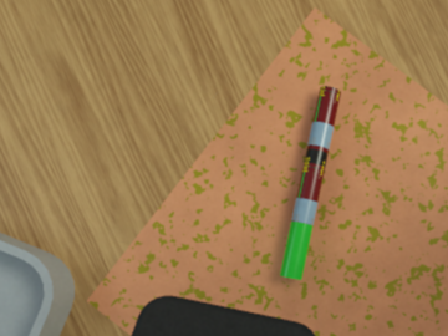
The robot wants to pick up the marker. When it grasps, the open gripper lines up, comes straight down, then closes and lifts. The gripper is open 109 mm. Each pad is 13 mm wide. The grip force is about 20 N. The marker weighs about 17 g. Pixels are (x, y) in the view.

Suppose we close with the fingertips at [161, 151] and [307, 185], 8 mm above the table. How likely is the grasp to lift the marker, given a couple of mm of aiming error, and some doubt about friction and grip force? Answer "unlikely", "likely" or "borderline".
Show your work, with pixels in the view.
Way in: a finger hits the marker at [311, 175].
Answer: unlikely
